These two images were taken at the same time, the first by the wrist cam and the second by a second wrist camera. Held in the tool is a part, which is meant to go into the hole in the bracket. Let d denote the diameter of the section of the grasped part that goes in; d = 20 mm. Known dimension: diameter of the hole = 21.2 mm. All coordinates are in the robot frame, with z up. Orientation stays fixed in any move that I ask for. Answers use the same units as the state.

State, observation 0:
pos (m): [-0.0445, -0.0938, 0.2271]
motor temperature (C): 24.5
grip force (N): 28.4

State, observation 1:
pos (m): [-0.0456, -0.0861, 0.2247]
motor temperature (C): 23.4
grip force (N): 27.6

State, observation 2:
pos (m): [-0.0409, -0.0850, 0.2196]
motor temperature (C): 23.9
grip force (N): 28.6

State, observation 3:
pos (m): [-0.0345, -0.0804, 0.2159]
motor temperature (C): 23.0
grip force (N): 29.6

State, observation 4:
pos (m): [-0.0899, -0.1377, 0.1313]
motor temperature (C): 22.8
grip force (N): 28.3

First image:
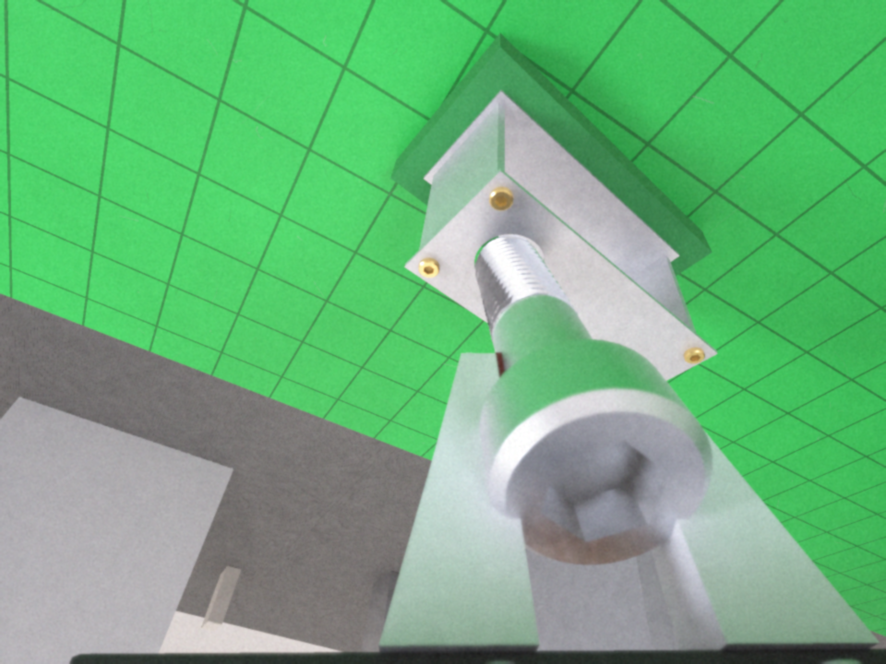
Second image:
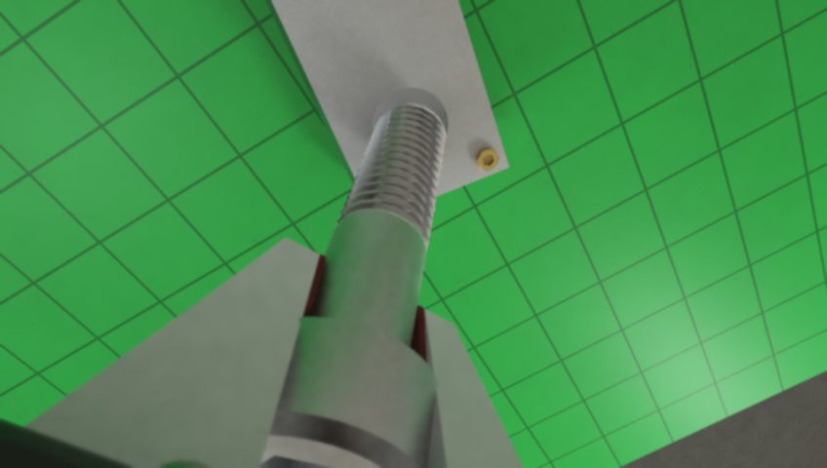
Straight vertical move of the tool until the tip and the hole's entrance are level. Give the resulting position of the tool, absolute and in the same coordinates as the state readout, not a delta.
[-0.0899, -0.1377, 0.1281]

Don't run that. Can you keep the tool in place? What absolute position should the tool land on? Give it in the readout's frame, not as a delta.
[-0.0899, -0.1377, 0.1313]

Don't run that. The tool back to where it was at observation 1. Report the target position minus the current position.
[0.0443, 0.0516, 0.0934]
